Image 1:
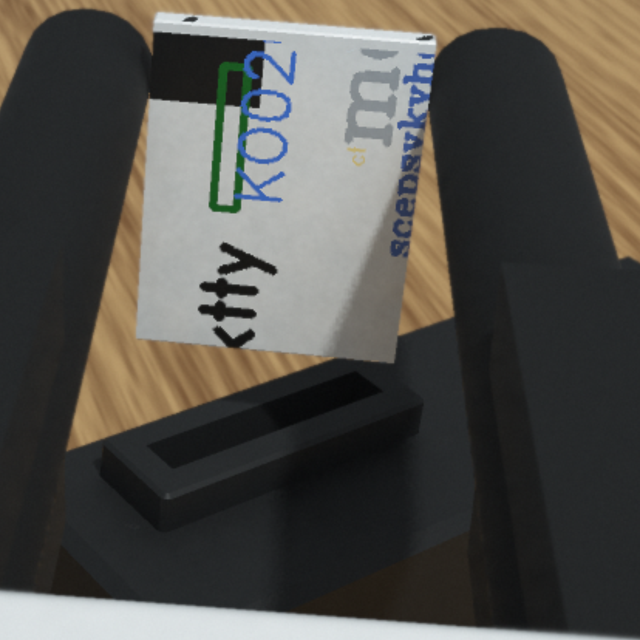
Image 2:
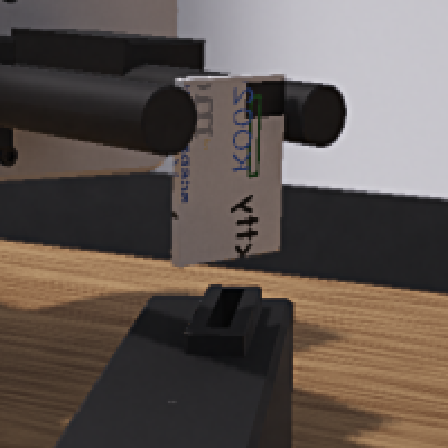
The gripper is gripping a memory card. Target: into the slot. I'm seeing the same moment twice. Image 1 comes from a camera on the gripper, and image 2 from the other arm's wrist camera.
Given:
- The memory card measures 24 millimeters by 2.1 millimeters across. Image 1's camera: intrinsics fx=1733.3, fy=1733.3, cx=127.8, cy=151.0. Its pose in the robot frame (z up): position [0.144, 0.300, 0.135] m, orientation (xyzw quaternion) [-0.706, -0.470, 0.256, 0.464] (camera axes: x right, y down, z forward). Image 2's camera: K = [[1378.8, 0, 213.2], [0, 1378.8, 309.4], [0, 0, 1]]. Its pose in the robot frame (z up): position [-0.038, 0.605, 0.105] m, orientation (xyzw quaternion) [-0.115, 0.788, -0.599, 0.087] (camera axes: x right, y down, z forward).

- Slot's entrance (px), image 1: [268, 417]
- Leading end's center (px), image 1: [264, 346]
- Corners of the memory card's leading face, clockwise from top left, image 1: [137, 328], [393, 352], [393, 364], [135, 340]
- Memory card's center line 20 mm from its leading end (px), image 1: [282, 153]
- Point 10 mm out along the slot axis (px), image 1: [280, 328]
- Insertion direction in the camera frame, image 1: [-0.07, 0.90, 0.44]
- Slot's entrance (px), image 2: [225, 307]
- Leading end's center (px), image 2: [227, 258]
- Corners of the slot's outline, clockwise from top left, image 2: [222, 288], [244, 289], [229, 328], [204, 327]
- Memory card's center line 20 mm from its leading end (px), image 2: [230, 145]
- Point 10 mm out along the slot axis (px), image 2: [225, 252]
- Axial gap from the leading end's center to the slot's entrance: 8.6 mm
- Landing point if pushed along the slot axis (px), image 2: [226, 304]
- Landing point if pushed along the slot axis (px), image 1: [254, 422]
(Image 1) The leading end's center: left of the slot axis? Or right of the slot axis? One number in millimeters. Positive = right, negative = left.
-1.3
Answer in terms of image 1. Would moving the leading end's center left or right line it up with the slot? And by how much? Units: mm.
1.3 mm right
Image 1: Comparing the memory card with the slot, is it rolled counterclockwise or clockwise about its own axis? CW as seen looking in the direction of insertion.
Clockwise
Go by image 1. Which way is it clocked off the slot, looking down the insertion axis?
Clockwise
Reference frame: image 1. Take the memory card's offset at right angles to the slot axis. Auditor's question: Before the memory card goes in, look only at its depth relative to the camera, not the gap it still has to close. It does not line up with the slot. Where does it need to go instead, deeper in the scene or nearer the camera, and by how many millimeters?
Deeper in the scene, 1.2 mm
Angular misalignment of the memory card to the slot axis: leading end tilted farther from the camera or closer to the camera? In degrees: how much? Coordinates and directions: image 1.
0.3 degrees closer
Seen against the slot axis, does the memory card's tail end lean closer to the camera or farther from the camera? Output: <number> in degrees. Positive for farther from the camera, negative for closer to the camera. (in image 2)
+0.8
